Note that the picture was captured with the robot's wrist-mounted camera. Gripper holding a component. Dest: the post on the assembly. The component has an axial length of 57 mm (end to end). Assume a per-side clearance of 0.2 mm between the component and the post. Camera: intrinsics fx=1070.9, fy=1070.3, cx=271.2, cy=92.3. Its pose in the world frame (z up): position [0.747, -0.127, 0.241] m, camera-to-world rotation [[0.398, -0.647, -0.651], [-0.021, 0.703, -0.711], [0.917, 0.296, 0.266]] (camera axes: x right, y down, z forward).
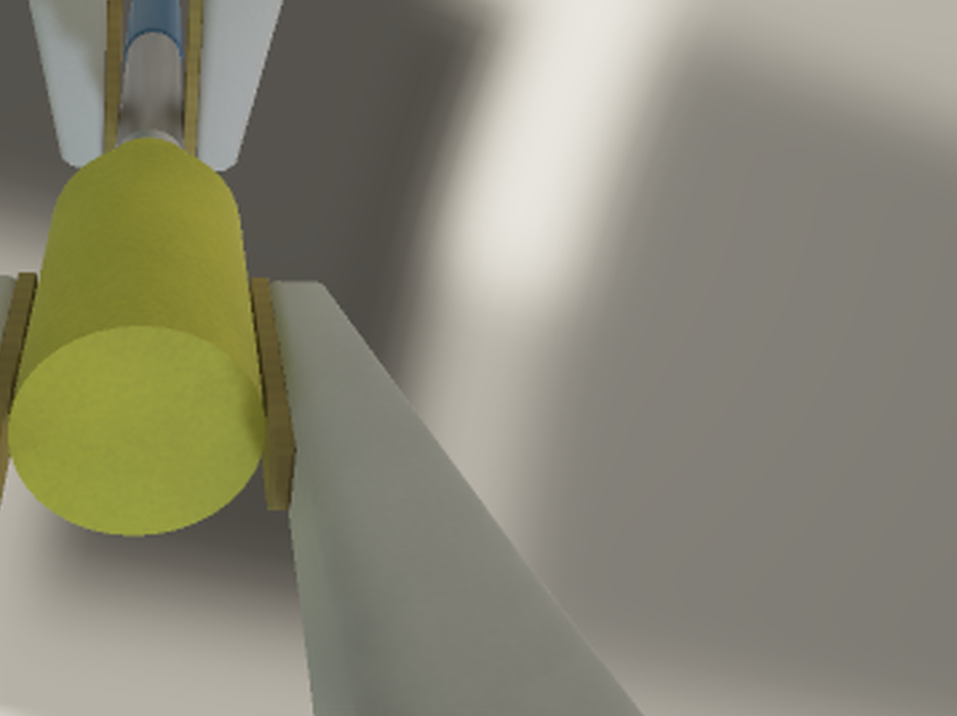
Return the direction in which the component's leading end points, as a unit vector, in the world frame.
[-0.40, -0.91, 0.06]
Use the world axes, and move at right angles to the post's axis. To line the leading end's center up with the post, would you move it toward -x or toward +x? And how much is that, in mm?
0 mm
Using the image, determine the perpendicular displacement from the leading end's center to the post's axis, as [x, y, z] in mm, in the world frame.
[0.0, 0.0, 0.0]
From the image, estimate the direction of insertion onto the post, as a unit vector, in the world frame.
[-0.47, -0.88, 0.08]
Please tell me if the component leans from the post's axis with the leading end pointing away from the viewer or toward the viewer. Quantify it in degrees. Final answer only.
4° toward
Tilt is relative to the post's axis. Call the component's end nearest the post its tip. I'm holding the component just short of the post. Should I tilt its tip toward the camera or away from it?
Away from the camera.
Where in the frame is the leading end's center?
(148, 183)
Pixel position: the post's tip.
(149, 165)
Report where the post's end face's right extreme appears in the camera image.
(177, 166)
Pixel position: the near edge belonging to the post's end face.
(150, 139)
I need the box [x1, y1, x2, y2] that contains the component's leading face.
[96, 137, 199, 229]
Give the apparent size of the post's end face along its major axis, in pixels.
56
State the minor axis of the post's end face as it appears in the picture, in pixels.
52
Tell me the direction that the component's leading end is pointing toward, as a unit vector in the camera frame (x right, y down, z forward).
[-0.09, -0.36, 0.93]
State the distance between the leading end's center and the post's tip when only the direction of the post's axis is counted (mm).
8
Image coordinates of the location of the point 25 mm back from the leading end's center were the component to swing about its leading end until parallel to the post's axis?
(145, 257)
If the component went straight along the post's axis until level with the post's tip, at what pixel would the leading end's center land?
(149, 165)
